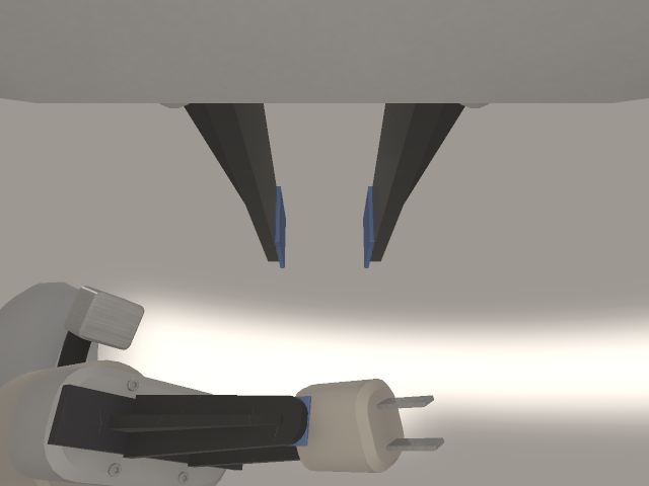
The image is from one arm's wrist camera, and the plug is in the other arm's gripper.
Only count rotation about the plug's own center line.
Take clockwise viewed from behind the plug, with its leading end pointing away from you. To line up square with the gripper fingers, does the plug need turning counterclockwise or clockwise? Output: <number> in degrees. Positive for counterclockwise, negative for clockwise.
27.9
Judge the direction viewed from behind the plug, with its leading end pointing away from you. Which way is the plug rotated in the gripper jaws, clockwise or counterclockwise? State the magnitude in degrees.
27.9° clockwise
